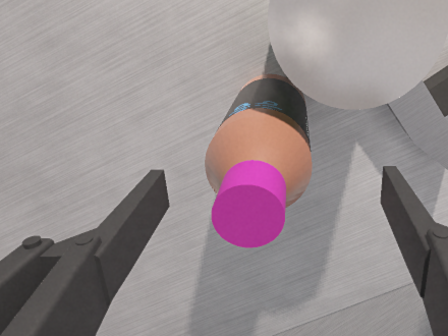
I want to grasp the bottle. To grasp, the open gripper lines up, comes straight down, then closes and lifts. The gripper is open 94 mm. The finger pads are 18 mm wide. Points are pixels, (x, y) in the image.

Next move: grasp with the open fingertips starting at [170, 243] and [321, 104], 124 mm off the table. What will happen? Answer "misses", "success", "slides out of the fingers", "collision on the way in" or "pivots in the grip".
success
